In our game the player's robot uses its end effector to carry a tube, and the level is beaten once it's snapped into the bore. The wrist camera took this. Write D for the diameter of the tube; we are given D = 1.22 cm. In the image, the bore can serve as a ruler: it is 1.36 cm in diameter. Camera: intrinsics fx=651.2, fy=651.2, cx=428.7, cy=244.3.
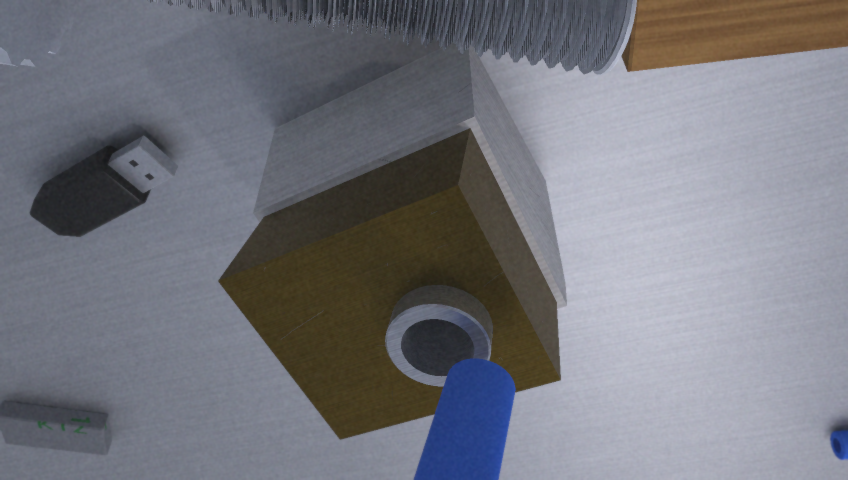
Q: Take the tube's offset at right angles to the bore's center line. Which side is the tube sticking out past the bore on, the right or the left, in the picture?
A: right
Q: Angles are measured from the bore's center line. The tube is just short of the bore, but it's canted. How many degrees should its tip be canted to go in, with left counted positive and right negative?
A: +6°
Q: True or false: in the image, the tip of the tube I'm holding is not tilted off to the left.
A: True
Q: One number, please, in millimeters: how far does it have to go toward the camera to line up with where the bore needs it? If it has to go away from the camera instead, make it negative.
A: +1 mm
